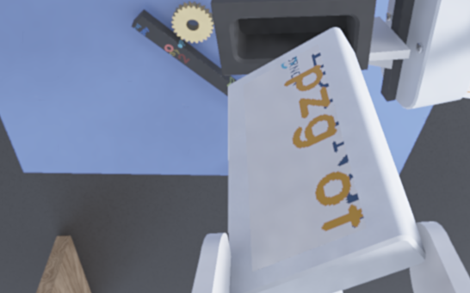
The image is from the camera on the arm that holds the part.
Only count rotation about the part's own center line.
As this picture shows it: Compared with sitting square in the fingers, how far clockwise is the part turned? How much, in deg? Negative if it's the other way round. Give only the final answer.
-30

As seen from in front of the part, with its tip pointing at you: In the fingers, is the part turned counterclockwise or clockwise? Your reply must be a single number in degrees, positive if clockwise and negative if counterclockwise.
+30

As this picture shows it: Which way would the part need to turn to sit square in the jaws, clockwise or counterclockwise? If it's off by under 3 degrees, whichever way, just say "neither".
clockwise
